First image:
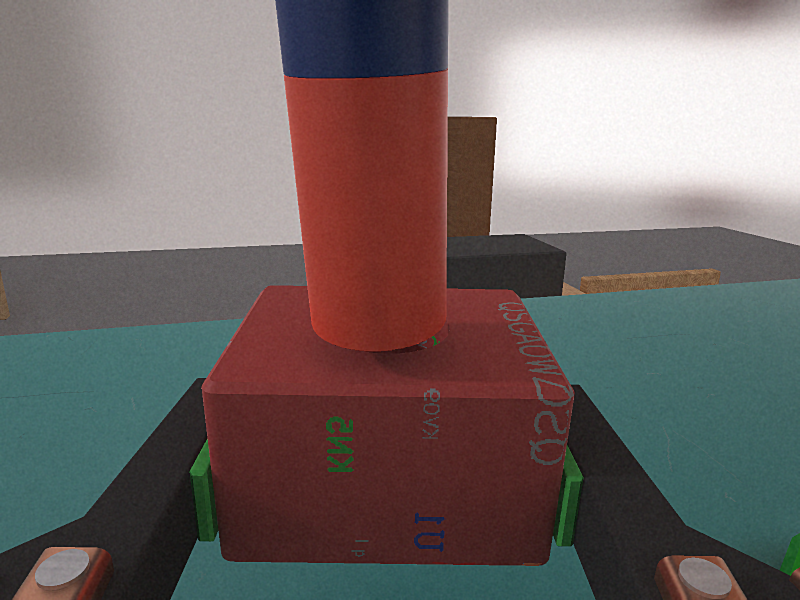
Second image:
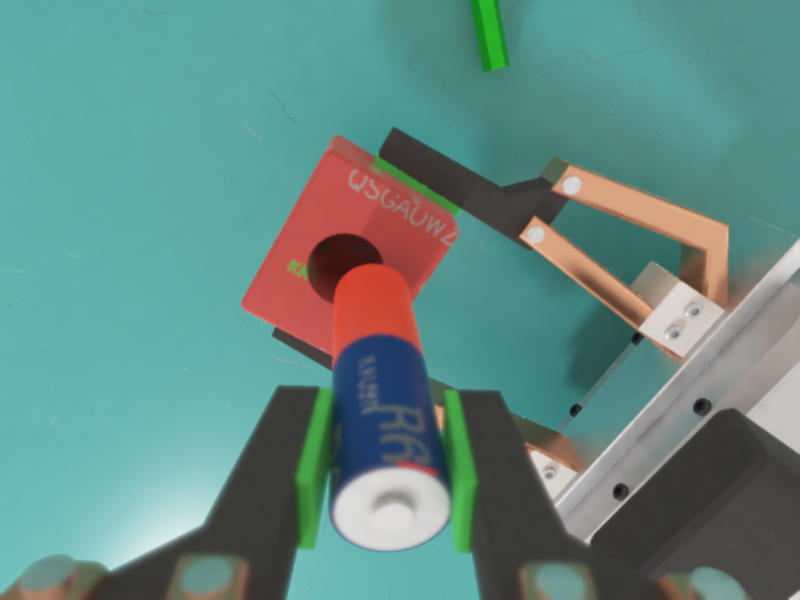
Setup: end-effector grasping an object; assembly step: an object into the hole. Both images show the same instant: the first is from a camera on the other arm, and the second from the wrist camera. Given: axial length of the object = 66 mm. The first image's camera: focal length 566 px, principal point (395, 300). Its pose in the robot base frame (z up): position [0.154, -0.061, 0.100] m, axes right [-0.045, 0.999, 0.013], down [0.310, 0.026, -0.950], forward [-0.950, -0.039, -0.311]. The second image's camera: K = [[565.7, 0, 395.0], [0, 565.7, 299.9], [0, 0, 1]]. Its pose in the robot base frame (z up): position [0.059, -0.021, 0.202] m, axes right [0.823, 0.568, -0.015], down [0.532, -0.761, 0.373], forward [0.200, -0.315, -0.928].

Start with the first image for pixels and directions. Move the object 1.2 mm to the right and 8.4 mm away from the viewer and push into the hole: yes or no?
No. Swing the object's back end 3° to the right and 5° away from the viewer, pivoting on its tip. Then make that move, and guide it straight in.
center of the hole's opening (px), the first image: (387, 325)
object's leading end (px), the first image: (379, 318)
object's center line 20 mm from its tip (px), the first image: (371, 172)
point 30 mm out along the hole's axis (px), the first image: (390, 120)
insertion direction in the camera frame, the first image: [-0.02, 0.93, 0.36]
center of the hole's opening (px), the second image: (345, 270)
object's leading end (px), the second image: (372, 297)
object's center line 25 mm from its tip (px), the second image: (377, 354)
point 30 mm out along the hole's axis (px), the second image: (338, 322)
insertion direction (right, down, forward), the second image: [-0.03, -0.39, 0.92]
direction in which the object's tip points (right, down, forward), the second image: [-0.08, -0.47, 0.88]
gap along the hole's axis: 4.7 mm
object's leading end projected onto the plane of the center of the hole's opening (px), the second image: (372, 290)
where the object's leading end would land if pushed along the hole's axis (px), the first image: (378, 349)
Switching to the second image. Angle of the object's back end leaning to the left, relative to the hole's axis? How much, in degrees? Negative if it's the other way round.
-3
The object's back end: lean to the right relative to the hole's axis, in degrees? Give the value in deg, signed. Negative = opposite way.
+3
